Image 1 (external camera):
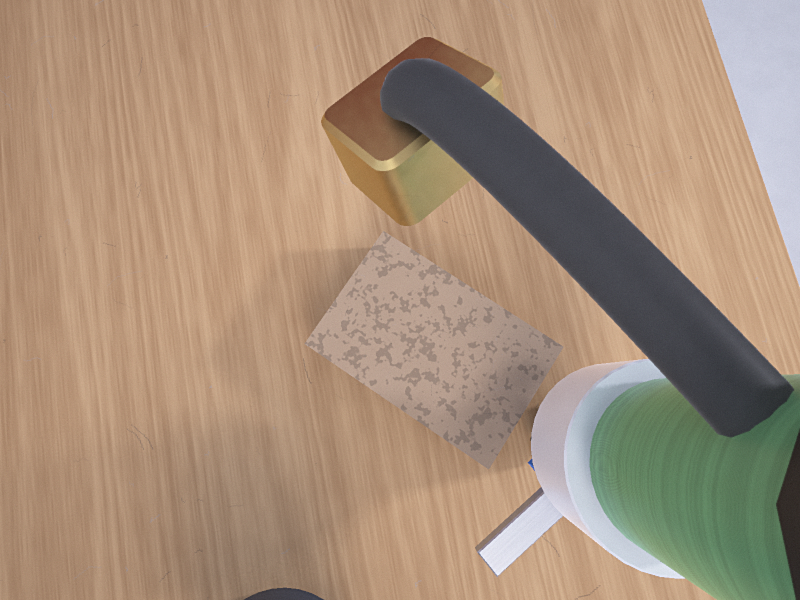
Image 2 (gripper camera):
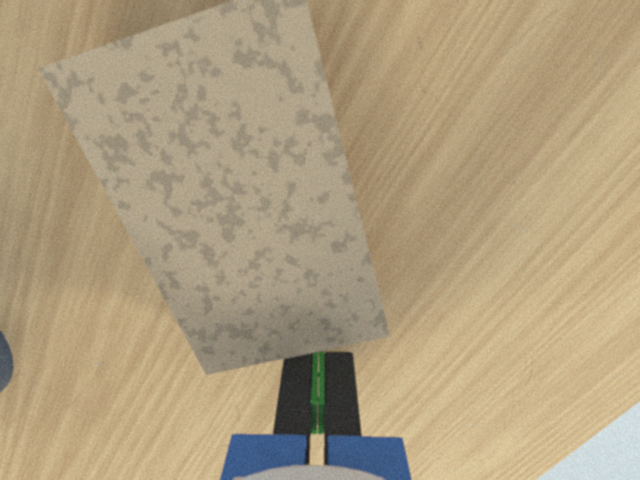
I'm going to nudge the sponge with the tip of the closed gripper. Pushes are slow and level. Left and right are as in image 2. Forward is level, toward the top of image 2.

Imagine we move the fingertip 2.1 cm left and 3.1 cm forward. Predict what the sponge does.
It slides, and turns clockwise by about 15° (seen from above).

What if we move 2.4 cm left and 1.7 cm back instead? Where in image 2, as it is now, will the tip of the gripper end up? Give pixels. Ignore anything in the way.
(260, 396)

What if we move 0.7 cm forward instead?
(318, 350)

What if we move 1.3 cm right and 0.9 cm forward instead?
(353, 347)
